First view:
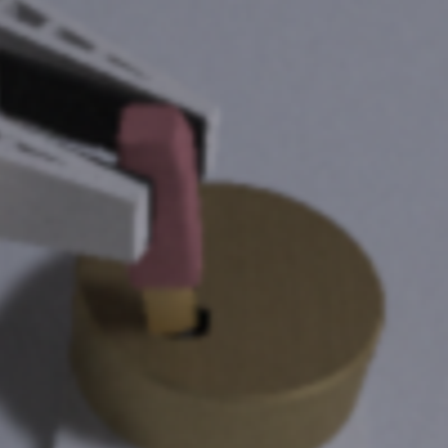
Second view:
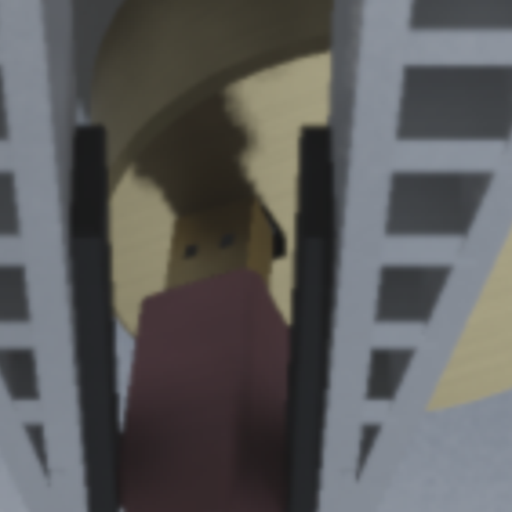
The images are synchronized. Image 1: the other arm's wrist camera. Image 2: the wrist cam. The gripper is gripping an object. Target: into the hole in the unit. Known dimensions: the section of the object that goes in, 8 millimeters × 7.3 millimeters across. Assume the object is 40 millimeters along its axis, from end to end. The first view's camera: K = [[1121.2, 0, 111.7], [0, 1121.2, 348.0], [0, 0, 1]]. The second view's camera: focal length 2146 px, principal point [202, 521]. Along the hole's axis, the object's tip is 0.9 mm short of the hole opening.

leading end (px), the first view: [173, 315]
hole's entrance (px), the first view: [186, 320]
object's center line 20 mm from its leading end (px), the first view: [162, 228]
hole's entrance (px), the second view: [241, 242]
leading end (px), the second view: [229, 235]
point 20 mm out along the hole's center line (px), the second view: [249, 413]
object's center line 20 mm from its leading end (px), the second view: [213, 383]
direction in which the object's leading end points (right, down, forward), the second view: [0.08, -0.73, 0.68]
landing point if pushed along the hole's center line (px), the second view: [229, 227]
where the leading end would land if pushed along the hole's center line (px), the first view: [172, 319]
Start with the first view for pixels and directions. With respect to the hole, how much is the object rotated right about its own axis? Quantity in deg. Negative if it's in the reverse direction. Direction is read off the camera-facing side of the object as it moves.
-2
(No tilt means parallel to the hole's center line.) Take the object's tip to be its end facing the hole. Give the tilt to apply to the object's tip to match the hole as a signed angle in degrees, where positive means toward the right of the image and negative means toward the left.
-11°
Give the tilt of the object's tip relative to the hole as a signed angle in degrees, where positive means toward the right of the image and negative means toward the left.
+11°
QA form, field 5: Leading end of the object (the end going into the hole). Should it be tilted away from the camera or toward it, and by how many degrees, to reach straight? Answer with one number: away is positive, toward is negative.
-2°
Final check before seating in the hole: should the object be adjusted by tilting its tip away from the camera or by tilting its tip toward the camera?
It should be adjusted by tilting its tip 2° toward the camera.
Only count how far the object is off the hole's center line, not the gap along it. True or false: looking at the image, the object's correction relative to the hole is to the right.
True
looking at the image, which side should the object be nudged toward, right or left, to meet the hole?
right
